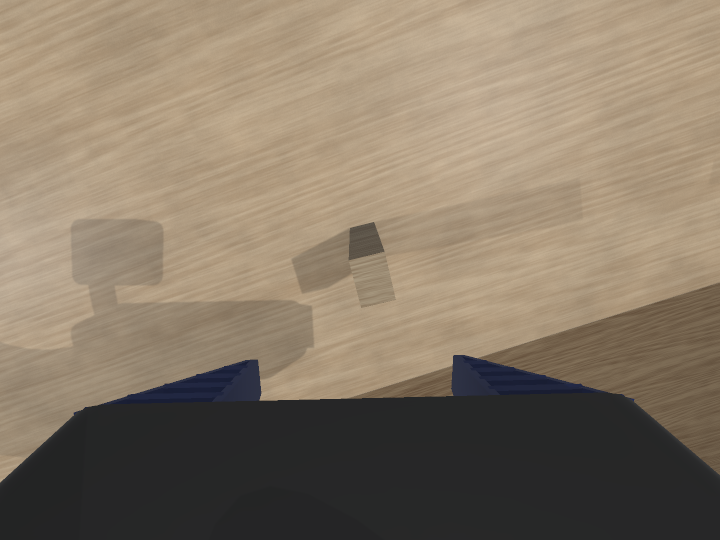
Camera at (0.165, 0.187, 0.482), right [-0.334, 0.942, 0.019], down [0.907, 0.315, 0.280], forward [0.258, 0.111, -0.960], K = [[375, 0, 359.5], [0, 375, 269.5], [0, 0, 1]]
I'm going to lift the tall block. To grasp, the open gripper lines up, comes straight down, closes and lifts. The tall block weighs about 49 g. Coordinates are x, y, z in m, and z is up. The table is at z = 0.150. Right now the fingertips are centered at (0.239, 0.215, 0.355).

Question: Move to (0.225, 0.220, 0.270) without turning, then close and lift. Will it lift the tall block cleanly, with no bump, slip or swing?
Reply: No.

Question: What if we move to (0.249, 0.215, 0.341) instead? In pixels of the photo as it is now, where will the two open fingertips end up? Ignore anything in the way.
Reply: (261, 376) and (434, 372)

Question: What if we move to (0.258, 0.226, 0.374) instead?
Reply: (263, 458) and (473, 453)

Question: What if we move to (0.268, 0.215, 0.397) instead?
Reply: (200, 535) and (449, 528)

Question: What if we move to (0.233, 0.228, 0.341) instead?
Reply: (302, 355) and (477, 351)
